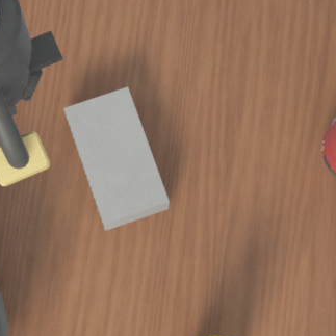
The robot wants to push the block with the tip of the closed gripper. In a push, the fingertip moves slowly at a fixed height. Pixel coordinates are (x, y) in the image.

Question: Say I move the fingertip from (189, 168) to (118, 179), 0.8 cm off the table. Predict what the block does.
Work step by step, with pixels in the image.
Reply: In the image, it goes mostly left.
The center of mass is at (116, 159).
The push's line passes below the center of mass.
Pushing left, below the center of mass, turns it clockwise.
Answer: It slides, and turns clockwise by about 40° (seen from above).
